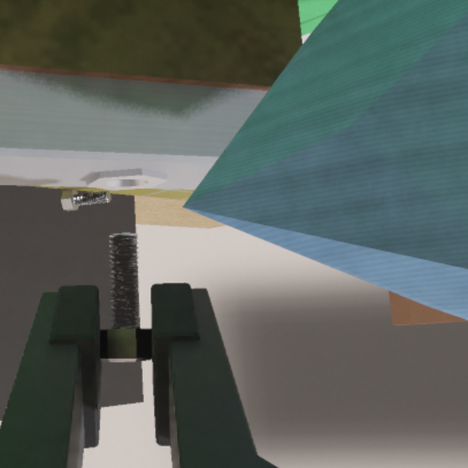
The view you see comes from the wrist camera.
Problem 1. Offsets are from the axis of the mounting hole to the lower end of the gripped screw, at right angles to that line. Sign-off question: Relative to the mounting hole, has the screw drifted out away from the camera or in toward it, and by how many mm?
In toward the camera, 2 mm
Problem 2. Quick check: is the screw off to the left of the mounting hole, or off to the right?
It's off to the left.
